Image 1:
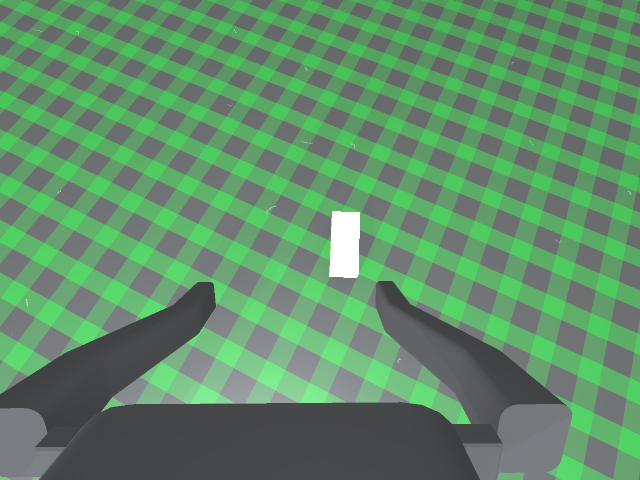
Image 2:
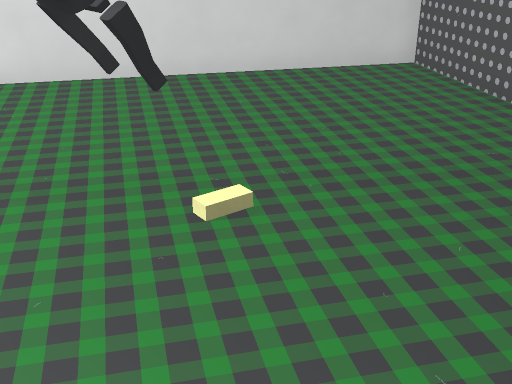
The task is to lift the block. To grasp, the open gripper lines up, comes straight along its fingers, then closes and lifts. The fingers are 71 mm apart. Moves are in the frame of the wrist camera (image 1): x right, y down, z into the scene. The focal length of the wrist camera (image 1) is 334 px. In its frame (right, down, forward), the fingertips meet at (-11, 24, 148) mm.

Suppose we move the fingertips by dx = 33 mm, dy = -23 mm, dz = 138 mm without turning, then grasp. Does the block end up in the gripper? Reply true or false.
true

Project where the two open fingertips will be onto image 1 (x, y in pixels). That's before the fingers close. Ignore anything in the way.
(304, 242) and (387, 241)
